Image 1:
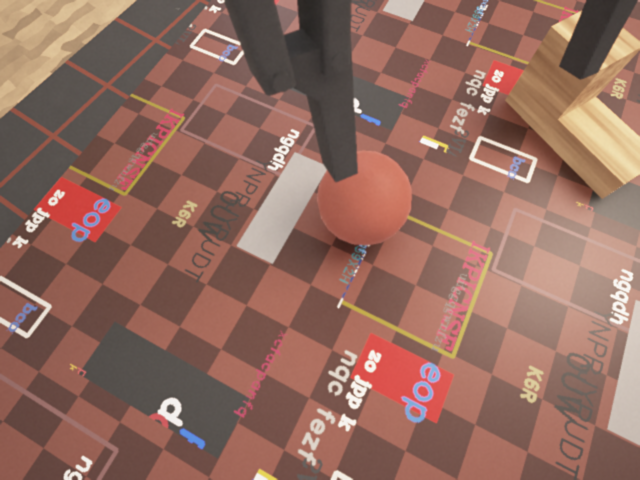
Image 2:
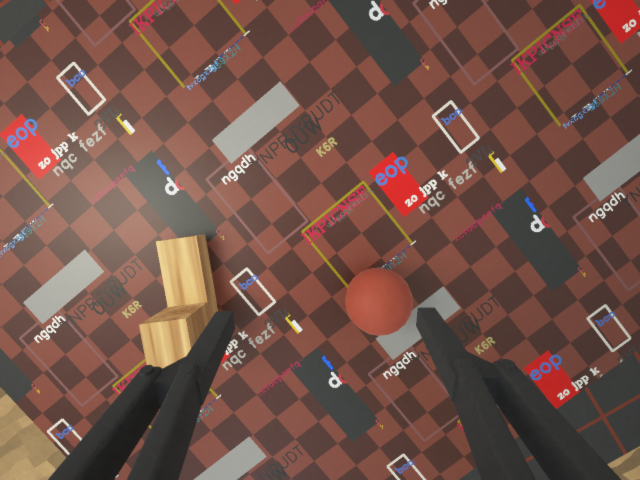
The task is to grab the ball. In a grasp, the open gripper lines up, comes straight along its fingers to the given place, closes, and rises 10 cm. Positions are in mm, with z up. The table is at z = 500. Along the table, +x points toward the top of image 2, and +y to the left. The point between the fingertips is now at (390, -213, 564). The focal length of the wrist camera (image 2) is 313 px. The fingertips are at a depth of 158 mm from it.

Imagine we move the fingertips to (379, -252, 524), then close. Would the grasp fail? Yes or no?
No

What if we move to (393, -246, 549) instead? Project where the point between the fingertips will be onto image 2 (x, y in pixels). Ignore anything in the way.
(383, 305)

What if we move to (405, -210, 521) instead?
(319, 274)

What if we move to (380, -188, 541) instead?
(281, 322)

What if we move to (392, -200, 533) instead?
(303, 299)
